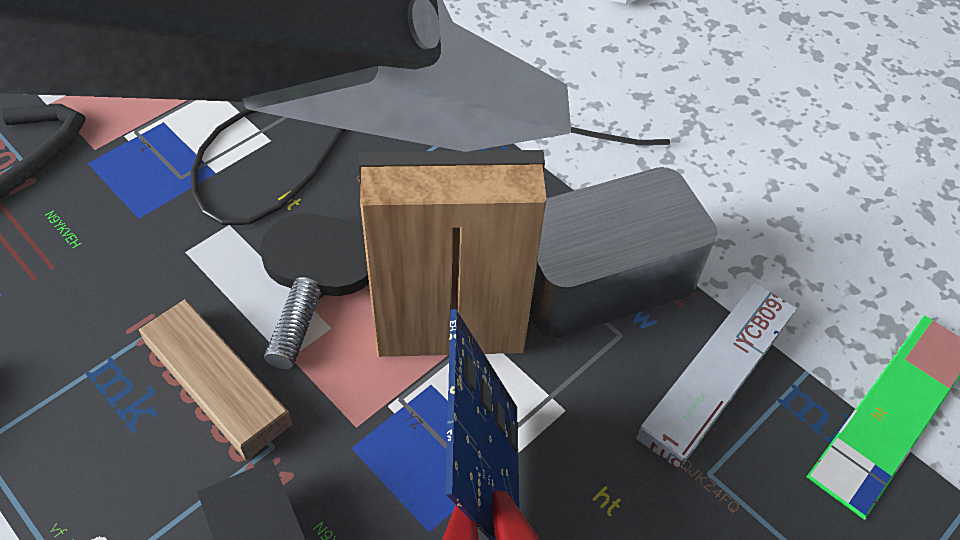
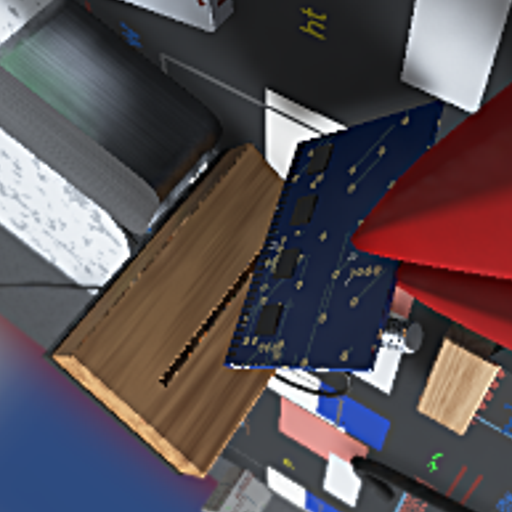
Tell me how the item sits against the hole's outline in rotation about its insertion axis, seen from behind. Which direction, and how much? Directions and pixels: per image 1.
Counterclockwise, 19.0 degrees
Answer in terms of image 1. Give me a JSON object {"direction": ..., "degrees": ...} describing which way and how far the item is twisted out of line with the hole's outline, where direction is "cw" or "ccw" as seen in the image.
{"direction": "ccw", "degrees": 19.0}
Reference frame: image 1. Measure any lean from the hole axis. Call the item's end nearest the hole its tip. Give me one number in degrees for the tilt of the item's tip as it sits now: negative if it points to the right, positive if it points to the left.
-3.3°
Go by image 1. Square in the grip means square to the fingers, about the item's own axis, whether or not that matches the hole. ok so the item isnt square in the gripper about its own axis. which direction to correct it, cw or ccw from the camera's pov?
cw
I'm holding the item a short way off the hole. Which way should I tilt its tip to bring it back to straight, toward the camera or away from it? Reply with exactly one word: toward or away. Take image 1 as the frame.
away
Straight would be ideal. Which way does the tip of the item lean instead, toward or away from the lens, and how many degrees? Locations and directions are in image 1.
Toward the lens, 1.8°
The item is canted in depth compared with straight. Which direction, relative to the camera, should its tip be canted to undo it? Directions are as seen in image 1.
Away from the camera
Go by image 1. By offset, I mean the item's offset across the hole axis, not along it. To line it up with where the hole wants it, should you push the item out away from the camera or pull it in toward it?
Pull in
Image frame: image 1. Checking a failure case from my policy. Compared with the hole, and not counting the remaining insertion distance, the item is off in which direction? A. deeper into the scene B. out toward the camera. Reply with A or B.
A
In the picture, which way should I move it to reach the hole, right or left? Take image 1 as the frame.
left
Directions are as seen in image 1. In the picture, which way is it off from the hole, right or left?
right
